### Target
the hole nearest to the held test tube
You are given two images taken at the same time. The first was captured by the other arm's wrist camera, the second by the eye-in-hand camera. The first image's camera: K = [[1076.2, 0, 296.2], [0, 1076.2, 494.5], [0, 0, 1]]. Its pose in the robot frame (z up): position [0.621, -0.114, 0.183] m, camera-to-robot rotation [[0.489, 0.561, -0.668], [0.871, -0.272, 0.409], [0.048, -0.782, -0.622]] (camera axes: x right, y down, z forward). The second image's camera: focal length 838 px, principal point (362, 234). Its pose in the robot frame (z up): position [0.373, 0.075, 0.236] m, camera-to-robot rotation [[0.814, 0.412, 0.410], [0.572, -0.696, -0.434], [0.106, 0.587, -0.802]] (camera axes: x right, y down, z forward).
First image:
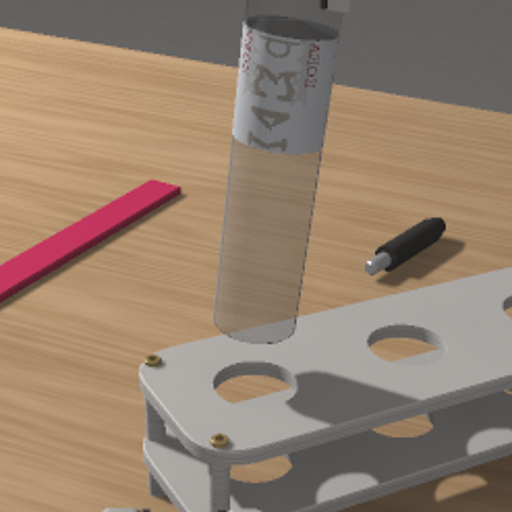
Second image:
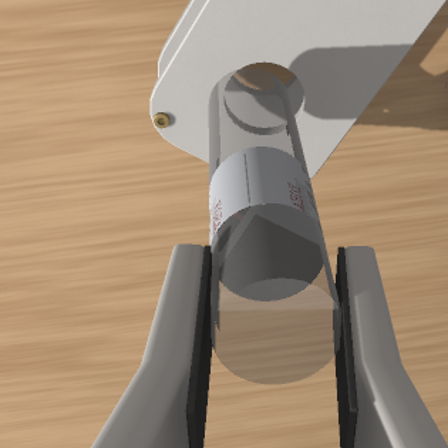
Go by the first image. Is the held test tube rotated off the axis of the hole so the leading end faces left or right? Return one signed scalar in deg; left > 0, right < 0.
5

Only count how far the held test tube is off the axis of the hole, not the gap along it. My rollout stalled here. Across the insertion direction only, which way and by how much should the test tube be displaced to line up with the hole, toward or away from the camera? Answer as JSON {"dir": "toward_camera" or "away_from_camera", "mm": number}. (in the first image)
{"dir": "toward_camera", "mm": 5.8}

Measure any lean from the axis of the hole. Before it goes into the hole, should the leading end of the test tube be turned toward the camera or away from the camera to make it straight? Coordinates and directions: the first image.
away

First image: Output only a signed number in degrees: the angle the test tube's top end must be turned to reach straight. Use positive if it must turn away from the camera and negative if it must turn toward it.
-3
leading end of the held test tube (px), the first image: (254, 326)
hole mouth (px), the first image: (255, 383)
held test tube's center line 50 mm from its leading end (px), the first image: (280, 115)
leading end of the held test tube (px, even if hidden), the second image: (250, 105)
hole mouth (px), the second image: (264, 99)
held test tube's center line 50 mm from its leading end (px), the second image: (262, 204)
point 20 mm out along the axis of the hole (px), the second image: (265, 138)
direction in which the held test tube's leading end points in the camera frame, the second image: [-0.16, -0.51, 0.85]
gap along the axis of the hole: 12.4 mm
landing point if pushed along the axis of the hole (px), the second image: (250, 83)
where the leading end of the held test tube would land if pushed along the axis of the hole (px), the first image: (252, 370)
